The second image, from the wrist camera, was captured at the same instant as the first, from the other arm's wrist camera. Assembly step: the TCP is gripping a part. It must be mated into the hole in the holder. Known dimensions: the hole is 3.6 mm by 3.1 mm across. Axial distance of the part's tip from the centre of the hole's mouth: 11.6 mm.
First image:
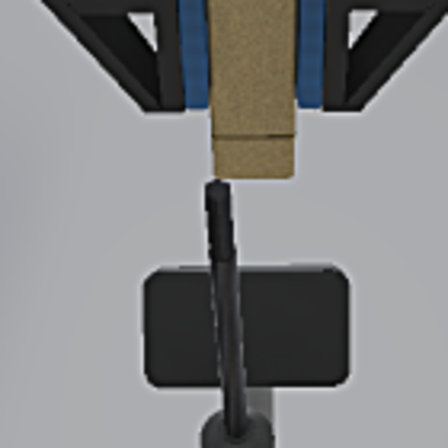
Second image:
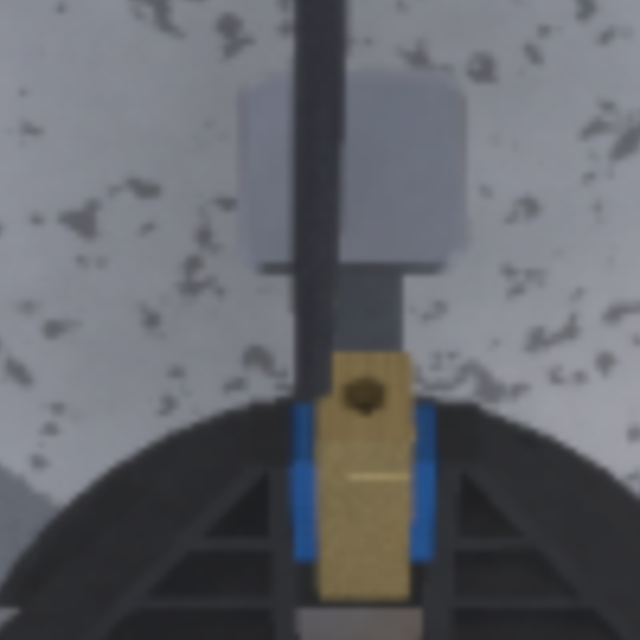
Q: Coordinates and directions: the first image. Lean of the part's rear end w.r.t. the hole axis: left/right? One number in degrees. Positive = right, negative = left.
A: +1
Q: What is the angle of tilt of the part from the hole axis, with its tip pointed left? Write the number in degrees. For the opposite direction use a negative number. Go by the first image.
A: +1
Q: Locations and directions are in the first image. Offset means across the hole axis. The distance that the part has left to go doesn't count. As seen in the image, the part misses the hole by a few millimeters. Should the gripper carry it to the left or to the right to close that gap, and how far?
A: To the right, 4 mm
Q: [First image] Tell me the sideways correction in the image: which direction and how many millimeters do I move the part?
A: Right, 4 mm
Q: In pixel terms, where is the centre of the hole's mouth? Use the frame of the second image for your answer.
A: [364, 395]
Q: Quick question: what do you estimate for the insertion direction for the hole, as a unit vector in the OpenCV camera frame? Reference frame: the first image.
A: [-0.01, -0.57, -0.82]
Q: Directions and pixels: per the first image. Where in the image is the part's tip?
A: [217, 188]
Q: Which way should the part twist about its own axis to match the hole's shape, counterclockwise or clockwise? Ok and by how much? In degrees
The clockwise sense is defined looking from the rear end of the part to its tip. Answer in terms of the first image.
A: Can't tell exactly from this view: somewhere between 7° clockwise and 24° counterclockwise. A closer look or another angle would help.
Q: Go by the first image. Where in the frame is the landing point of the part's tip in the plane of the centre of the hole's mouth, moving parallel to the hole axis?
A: [213, 100]
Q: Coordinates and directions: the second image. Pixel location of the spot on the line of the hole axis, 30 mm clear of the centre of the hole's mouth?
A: [367, 142]
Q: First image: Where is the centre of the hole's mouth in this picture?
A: [253, 148]
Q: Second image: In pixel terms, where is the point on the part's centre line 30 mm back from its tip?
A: [318, 123]
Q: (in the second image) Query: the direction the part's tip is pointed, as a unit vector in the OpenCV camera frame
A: [-0.01, 0.67, 0.74]
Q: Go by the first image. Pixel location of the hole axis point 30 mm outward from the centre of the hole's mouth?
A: [255, 347]
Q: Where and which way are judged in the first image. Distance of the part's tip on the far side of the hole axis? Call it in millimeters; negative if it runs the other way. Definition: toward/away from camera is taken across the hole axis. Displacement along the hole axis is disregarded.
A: +7
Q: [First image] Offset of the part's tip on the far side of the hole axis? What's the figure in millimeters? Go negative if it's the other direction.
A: +7
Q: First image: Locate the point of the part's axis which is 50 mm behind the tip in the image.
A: [236, 435]
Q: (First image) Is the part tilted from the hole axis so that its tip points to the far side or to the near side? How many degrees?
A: near side, 2°
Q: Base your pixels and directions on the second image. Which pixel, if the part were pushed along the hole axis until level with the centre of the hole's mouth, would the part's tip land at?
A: [314, 473]
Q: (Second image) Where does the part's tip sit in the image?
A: [312, 384]
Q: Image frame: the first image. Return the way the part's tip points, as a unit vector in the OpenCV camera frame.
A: [-0.03, -0.54, -0.84]
